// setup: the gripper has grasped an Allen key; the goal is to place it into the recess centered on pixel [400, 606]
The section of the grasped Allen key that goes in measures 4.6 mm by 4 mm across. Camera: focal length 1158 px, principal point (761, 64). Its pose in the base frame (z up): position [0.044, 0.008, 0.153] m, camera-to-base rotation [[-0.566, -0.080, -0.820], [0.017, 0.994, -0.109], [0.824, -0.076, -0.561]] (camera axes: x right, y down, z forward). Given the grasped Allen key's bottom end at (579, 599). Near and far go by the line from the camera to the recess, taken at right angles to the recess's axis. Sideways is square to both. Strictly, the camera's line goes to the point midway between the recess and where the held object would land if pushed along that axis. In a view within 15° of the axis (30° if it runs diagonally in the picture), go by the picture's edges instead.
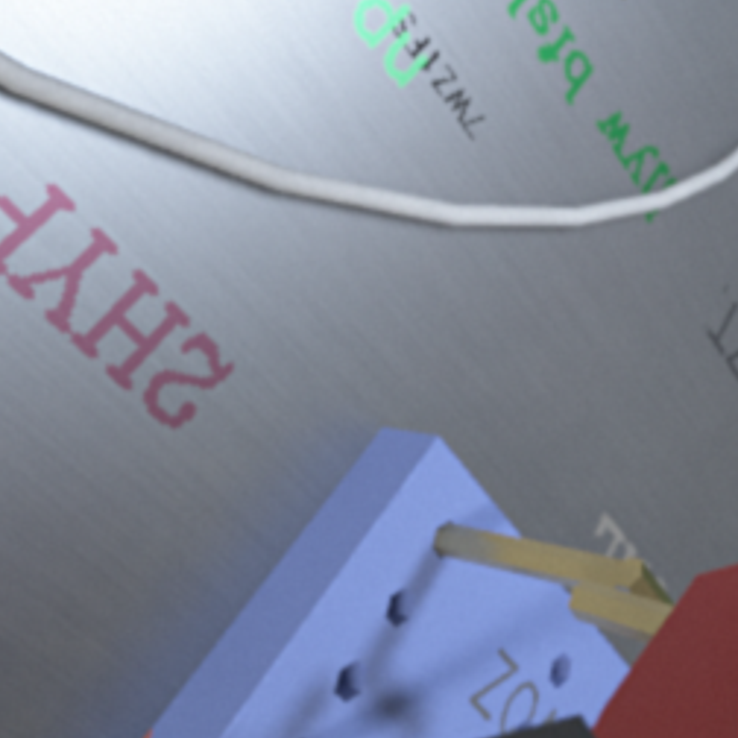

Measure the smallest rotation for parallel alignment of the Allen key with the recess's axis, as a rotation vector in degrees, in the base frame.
[1, -5, 0]

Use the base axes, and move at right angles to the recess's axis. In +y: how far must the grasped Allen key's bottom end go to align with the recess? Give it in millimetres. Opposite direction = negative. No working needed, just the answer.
6.9

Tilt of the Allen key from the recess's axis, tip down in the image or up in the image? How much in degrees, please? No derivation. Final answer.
2.5° up

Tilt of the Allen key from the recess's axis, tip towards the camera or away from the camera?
Away

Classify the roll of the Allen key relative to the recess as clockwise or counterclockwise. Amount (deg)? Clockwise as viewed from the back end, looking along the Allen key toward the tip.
Unclear from this view: probably between 26.0° clockwise and 2.0° counterclockwise. I'd look again from closer, or from another side.

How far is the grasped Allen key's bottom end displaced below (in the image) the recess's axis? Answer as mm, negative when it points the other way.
-6.4

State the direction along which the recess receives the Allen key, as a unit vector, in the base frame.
[0.00, 0.00, -1.00]
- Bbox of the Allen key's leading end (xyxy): [566, 580, 592, 618]
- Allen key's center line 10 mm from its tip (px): (636, 617)
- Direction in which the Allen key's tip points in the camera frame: [-0.78, 0.07, 0.63]
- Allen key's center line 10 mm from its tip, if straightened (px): (640, 614)
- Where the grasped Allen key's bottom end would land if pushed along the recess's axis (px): (404, 555)
